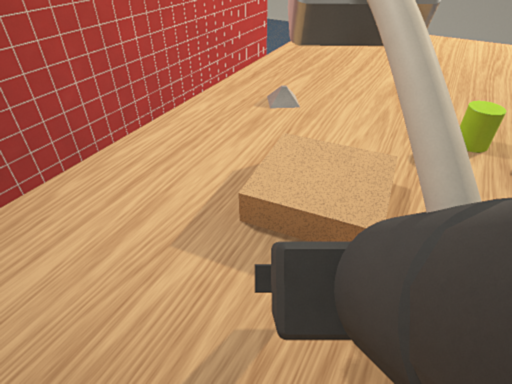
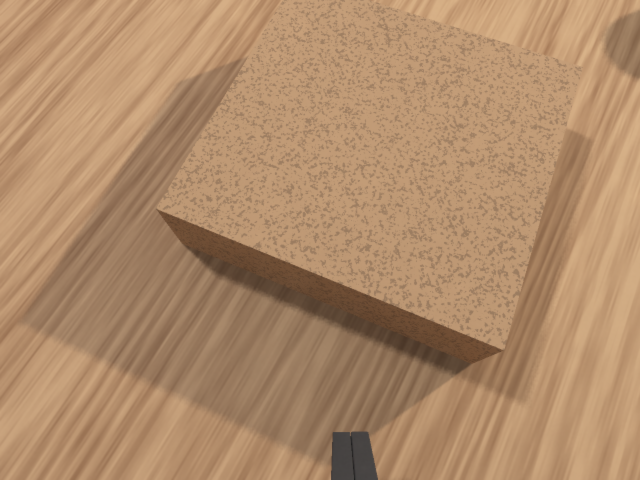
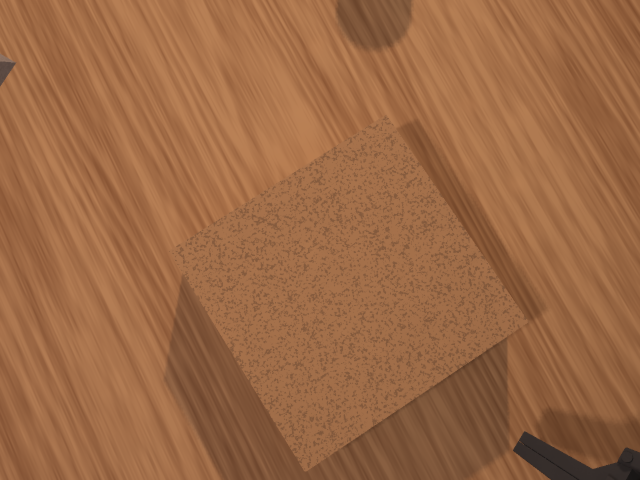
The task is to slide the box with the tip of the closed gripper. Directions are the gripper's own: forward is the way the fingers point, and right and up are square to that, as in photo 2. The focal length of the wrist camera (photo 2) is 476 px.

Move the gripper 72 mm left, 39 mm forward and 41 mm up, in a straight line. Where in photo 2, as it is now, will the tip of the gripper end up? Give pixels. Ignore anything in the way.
(153, 289)

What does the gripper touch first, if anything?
Nothing

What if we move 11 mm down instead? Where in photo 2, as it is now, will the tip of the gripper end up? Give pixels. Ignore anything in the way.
(349, 477)

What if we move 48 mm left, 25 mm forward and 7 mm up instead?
(217, 385)

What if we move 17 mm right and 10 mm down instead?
(398, 476)

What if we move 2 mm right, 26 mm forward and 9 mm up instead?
(350, 380)
